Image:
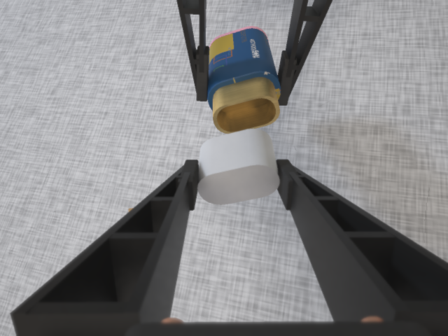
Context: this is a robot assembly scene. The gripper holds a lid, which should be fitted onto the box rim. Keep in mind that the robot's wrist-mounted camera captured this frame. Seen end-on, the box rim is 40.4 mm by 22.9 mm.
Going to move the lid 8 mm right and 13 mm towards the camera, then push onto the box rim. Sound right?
No. Tilt the lid's tail end 2 degrees away from the camera, pivoting on its leading end. Then make that move, and guide it straight on.
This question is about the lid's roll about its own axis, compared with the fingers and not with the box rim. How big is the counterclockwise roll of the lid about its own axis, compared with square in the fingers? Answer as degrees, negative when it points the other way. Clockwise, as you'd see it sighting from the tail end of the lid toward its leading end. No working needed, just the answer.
17
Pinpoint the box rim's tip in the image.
(246, 115)
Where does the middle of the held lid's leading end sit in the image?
(236, 149)
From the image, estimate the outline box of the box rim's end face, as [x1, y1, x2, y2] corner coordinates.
[212, 95, 279, 133]
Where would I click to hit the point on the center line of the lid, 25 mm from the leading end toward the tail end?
(237, 180)
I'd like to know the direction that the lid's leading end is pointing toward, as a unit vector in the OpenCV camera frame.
[-0.01, -0.69, 0.72]
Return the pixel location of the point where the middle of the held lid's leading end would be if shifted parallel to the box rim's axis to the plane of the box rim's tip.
(234, 133)
